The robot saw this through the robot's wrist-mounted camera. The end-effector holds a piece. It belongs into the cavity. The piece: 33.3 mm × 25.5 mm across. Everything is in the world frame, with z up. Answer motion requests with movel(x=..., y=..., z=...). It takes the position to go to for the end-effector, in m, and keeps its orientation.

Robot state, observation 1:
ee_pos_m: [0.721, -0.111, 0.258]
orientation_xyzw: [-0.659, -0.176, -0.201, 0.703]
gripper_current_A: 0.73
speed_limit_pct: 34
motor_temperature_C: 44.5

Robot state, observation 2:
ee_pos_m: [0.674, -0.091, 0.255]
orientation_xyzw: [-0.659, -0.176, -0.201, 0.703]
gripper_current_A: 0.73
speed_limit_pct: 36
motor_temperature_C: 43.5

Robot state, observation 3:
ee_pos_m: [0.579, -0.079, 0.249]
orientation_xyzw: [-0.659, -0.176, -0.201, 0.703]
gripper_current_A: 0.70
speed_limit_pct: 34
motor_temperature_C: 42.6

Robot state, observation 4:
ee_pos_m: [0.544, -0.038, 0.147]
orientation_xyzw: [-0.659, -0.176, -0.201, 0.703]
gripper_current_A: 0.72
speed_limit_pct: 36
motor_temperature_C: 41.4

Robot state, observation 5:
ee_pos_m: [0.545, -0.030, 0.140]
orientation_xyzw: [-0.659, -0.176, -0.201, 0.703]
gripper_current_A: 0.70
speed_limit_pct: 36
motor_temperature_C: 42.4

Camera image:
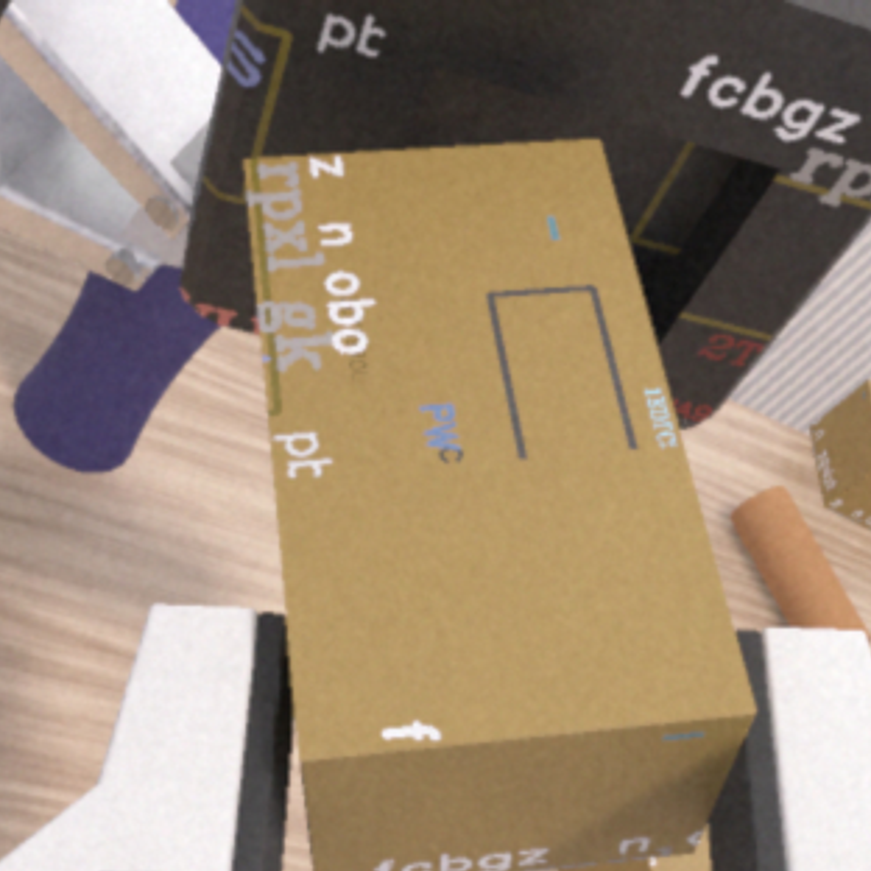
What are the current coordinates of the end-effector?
[0.545, -0.030, 0.140]

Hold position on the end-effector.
movel(x=0.545, y=-0.030, z=0.140)
